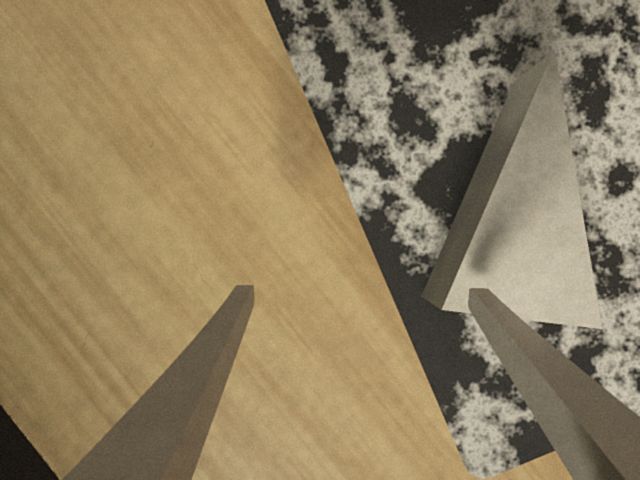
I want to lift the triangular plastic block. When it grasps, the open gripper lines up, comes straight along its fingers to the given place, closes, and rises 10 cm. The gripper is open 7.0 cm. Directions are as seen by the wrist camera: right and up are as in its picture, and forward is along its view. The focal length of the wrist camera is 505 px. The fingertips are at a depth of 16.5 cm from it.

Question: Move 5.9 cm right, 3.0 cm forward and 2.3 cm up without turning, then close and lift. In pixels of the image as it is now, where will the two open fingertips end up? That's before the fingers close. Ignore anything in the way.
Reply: [416, 225] and [599, 227]

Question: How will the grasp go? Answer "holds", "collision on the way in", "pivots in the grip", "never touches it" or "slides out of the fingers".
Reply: holds

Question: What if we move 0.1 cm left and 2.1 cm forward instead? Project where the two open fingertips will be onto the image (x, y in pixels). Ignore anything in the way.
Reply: [258, 287] and [449, 290]

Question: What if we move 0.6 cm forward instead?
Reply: [256, 291] and [463, 294]

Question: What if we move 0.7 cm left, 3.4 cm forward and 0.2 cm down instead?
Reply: [247, 289] and [424, 292]
